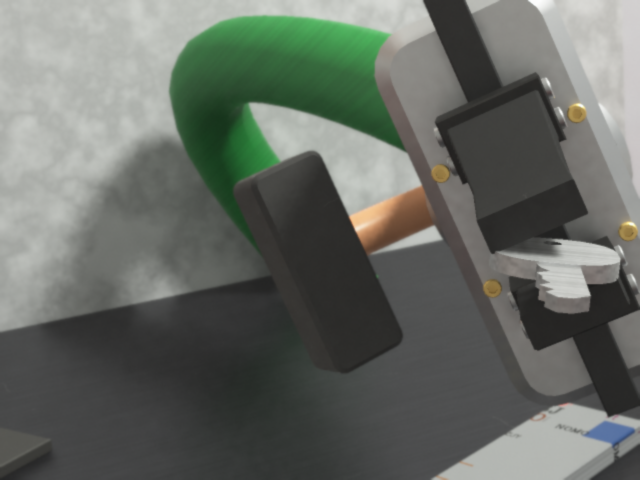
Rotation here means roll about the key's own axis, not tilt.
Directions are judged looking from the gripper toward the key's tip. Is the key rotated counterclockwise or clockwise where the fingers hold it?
counterclockwise
